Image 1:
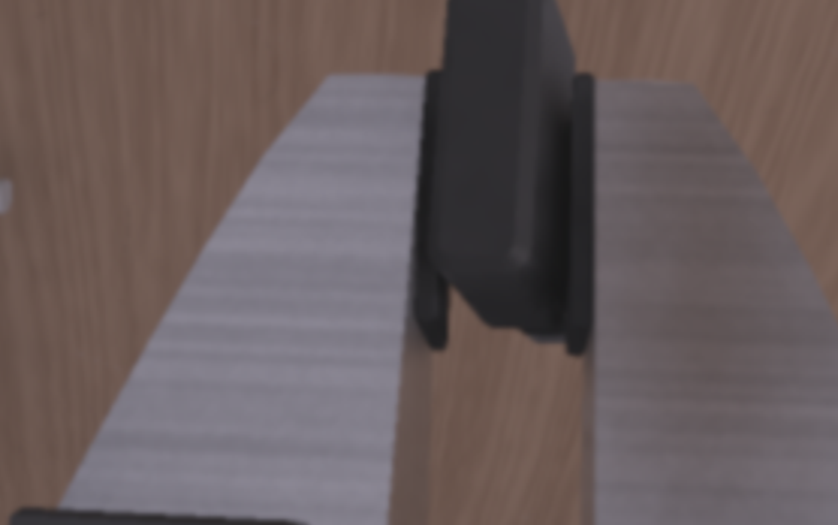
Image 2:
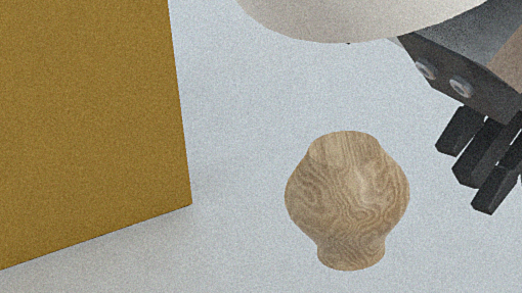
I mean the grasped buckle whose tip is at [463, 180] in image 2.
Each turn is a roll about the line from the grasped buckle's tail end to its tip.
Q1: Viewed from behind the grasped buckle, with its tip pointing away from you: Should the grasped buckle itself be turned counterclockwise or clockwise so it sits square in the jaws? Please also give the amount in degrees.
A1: Counterclockwise, 1 degree

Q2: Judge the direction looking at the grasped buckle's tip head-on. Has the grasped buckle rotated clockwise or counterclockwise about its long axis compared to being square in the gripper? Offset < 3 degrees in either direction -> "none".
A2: none

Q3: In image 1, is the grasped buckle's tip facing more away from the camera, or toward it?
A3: Away

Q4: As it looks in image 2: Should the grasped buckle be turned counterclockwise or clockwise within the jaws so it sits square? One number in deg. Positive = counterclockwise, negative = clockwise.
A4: -1

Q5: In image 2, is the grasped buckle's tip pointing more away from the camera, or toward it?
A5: Toward
